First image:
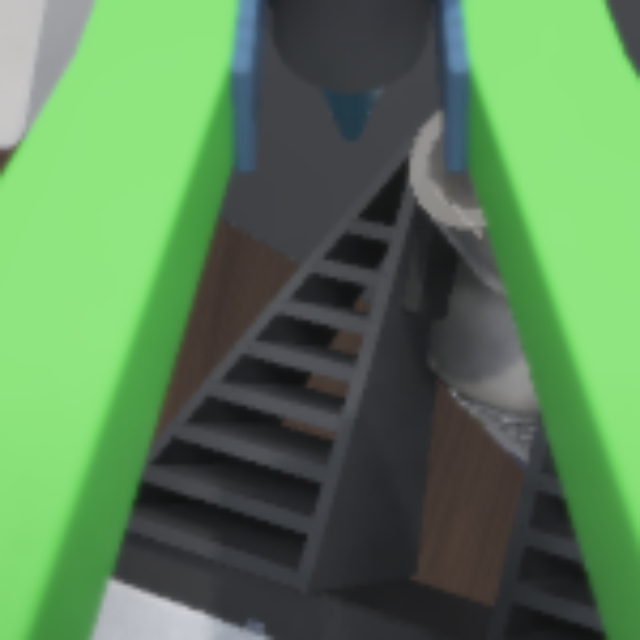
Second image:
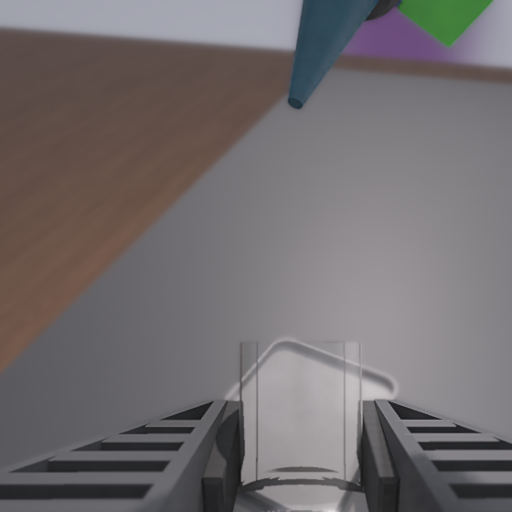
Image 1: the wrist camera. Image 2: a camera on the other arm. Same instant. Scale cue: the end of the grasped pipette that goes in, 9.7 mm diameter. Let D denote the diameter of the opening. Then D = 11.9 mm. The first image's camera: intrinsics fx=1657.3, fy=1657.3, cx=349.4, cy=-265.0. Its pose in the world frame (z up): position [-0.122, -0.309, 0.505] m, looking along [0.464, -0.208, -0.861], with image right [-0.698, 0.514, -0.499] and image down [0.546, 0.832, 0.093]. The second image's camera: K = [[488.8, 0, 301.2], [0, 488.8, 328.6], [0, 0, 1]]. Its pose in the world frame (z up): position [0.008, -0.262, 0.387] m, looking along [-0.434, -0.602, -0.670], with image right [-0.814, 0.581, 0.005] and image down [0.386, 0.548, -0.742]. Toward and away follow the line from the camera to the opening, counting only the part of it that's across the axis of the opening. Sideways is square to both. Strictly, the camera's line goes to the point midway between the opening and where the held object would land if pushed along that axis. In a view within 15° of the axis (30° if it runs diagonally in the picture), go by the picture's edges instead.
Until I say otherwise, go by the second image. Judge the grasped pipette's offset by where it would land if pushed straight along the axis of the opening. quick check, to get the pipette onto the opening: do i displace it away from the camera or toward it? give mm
away from the camera, 11 mm
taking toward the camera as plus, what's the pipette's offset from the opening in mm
+11 mm
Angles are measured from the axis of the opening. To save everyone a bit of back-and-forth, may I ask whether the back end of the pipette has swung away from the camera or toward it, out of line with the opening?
Away
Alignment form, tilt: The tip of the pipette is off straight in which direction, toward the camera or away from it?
The tip is off straight by 9° toward the camera.
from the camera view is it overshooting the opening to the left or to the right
to the left
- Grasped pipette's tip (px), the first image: (351, 132)
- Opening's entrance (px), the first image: (477, 158)
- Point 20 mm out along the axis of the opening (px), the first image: (416, 72)
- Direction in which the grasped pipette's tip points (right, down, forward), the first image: [0.00, 0.69, 0.73]
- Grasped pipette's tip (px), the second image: (295, 103)
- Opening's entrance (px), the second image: (300, 342)
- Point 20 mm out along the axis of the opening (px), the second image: (300, 194)
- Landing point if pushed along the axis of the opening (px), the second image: (295, 341)
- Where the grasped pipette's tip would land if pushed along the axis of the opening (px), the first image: (443, 246)
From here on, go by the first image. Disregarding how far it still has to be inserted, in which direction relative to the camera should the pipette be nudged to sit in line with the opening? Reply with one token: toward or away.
away
